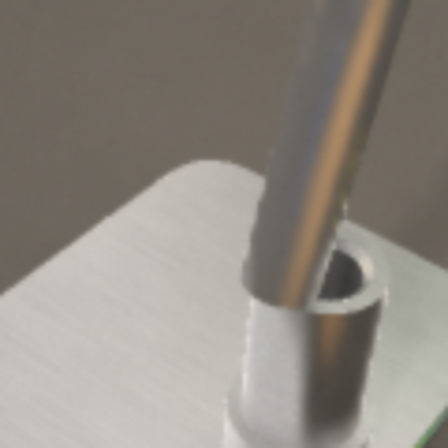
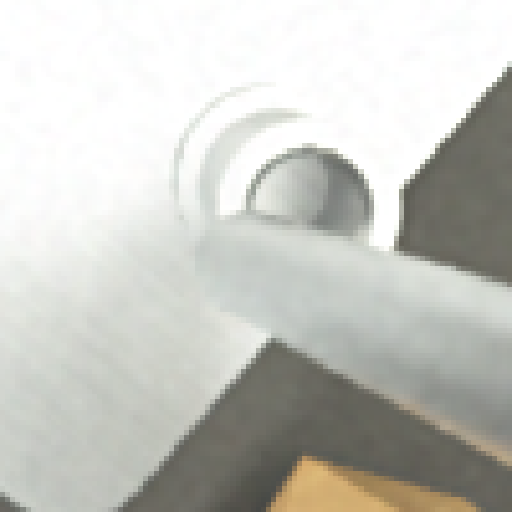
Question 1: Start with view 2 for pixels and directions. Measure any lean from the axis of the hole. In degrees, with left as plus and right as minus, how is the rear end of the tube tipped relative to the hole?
-7°
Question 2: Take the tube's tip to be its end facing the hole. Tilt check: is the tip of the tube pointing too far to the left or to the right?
left
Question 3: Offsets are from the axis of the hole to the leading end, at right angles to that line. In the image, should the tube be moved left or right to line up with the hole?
Right
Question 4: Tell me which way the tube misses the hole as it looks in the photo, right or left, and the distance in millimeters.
Left, 6.3 millimeters
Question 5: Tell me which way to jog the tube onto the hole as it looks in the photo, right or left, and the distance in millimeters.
Right, 6.3 millimeters
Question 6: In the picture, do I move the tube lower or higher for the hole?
Move it higher in the picture.
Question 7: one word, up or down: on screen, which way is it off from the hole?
down
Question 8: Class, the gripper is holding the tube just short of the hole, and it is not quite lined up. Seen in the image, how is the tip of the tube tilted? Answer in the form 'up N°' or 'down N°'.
down 2°
